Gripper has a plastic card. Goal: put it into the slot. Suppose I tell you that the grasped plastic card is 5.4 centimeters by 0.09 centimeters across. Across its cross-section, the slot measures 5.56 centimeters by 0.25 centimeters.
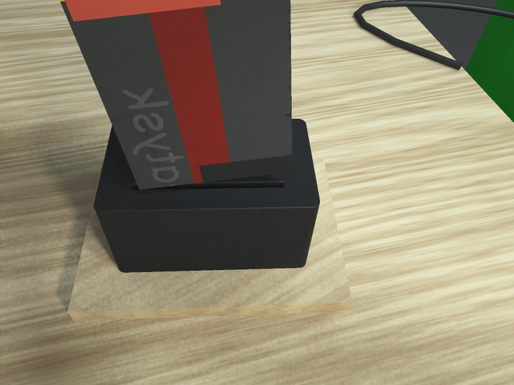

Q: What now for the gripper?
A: Tilt the plastic card's back end 6° to the right, pivoting on its tip. Roll it 3° clockwise, as seen from its back end. Shift the plastic card 3 mm to the left and 4 mm further from the camera. Then push it straight in.
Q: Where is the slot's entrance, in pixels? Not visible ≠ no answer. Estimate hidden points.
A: (208, 185)
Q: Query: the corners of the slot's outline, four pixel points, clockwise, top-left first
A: (132, 184), (283, 181), (283, 186), (131, 189)
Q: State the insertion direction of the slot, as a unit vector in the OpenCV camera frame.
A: [-0.04, 0.64, 0.77]
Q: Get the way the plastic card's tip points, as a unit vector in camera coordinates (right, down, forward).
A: [0.07, 0.63, 0.77]
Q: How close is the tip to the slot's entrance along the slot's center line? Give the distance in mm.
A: 7 mm
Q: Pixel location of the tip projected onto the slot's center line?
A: (207, 173)
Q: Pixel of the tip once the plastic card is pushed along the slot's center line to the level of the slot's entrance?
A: (216, 192)
